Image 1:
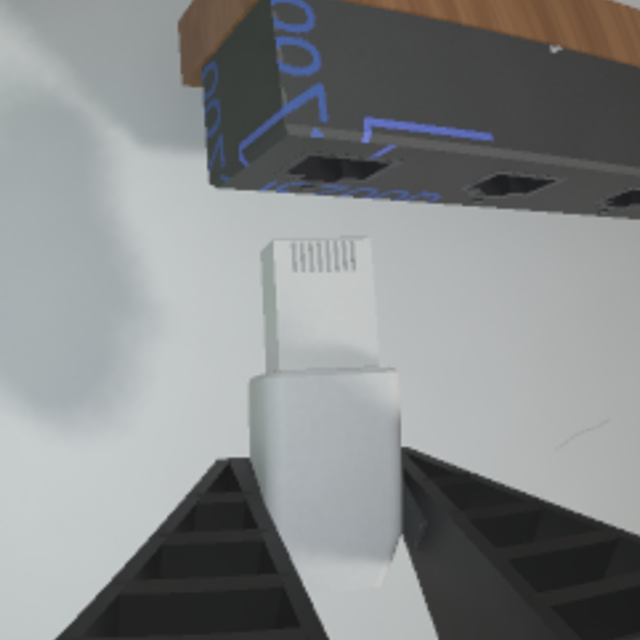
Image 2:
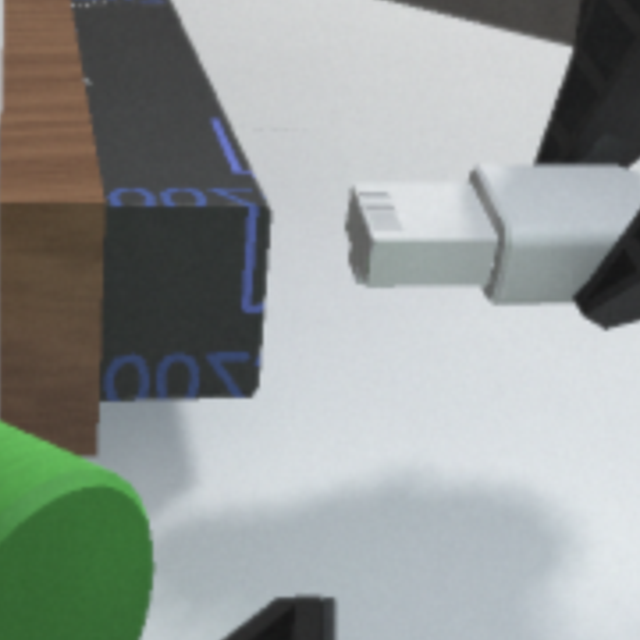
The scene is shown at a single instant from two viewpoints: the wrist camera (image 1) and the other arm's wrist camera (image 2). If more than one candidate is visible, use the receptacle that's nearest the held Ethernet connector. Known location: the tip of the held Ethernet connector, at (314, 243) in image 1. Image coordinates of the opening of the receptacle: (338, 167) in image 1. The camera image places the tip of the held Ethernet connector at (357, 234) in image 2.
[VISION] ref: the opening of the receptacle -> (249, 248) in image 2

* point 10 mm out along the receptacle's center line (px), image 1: (345, 243)
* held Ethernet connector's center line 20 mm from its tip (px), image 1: (323, 416)
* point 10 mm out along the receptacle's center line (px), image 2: (330, 247)
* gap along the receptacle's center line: 11.3 mm
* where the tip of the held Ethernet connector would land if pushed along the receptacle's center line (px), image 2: (261, 234)
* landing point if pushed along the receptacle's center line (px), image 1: (306, 151)

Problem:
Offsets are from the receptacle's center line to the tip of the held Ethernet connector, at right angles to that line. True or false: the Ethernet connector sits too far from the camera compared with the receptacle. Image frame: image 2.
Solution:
False

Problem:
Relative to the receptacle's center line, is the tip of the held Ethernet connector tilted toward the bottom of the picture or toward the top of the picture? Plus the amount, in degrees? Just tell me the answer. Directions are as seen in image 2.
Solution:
0°

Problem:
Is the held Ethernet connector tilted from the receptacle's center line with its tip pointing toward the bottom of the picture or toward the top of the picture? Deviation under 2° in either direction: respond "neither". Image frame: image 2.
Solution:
neither

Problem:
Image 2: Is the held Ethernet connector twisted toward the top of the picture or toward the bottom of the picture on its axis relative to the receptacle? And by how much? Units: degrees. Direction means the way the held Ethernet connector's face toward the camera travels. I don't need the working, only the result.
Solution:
13° down

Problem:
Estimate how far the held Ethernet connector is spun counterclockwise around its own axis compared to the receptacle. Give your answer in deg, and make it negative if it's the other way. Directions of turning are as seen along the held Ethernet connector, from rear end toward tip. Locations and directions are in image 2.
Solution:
+13
